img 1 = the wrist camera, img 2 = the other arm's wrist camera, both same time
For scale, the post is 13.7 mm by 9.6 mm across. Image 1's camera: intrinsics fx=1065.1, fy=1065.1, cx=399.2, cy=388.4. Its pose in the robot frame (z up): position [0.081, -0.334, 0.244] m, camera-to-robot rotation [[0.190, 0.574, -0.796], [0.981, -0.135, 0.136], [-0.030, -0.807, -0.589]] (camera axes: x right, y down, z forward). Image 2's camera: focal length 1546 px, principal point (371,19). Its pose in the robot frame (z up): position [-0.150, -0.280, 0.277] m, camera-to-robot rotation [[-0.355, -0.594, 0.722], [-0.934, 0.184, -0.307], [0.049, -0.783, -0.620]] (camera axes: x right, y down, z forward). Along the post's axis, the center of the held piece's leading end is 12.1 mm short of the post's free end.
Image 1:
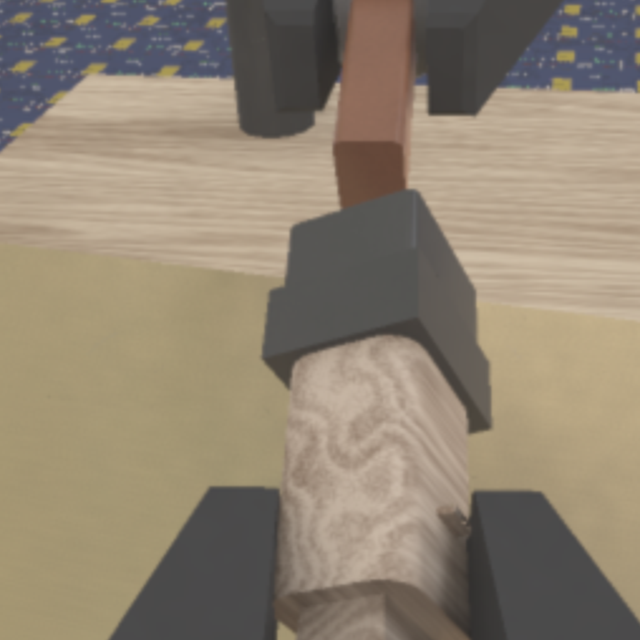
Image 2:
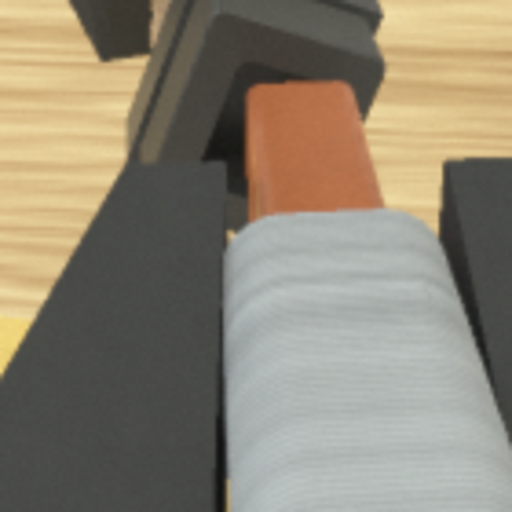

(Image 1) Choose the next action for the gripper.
Swing the held piece's tail end 2° further from the camera, pivoting on its leading end. Roll it 21° clockwise, as seen from its tail end. Shift the held piece 0.003 m to the left and 0.003 m nearer to the camera. Then guide it straight on.
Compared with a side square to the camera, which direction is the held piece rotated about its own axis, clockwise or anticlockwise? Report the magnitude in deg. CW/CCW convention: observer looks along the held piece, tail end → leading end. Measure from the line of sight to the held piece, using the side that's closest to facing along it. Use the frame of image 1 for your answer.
Anticlockwise, 26°
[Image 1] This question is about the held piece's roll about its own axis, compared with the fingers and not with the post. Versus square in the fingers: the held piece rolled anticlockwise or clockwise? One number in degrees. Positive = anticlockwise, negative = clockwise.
28
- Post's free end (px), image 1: (370,178)
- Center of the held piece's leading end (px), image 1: (386,260)
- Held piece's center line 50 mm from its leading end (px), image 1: (374,606)
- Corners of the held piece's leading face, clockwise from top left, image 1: (286,224), (416,184), (479,294), (360,325)
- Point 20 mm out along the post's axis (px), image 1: (359,290)
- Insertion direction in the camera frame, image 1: [0.05, -0.83, 0.56]
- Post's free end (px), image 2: (300,153)
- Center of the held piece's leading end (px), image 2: (264,135)
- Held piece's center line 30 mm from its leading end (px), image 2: (241,27)
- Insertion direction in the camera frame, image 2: [0.11, 0.32, -0.94]
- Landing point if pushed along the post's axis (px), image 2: (270,187)
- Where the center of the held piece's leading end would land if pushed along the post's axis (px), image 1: (391,195)
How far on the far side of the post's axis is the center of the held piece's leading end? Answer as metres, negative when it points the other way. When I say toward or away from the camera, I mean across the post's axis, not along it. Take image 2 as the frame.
0.003
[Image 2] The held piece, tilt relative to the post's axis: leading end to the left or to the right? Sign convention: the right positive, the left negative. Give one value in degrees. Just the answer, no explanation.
2
